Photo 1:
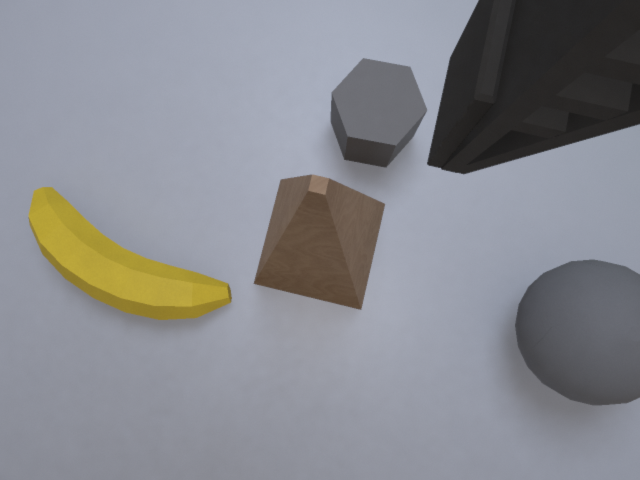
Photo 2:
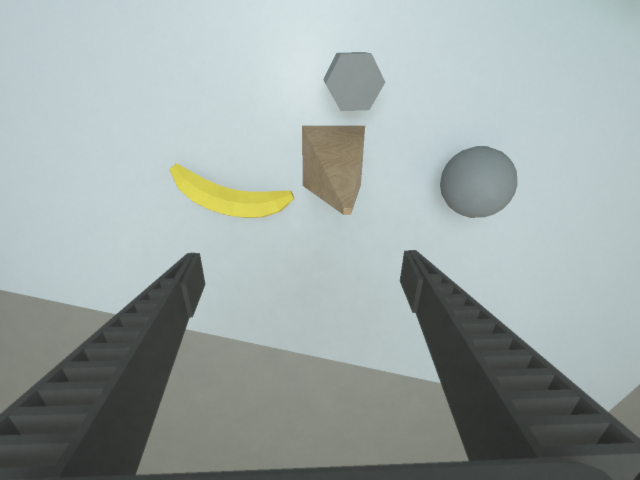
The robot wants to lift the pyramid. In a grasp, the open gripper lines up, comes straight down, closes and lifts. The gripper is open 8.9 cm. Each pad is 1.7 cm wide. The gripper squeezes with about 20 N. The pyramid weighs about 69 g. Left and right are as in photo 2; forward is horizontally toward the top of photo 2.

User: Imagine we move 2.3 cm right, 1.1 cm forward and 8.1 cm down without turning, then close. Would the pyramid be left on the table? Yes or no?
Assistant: No

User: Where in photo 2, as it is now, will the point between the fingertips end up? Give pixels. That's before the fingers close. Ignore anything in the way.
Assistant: (339, 180)

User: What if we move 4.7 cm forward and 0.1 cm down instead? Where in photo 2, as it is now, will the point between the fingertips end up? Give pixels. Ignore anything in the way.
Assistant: (300, 163)

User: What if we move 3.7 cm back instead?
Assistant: (305, 329)
